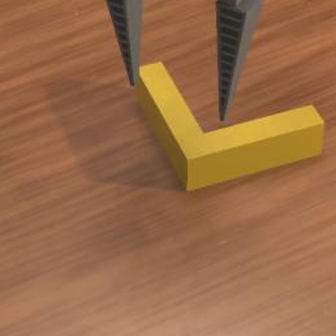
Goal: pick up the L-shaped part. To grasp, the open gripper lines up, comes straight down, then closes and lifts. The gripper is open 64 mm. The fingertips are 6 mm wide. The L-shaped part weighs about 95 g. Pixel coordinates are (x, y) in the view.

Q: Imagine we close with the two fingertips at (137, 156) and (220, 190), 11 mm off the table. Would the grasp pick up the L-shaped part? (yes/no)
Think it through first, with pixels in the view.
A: Way in: clear.
The fingers overlap it by 19 mm from their tips.
They meet a corner or a slope.
That's too steep for friction to hold.
Answer: no
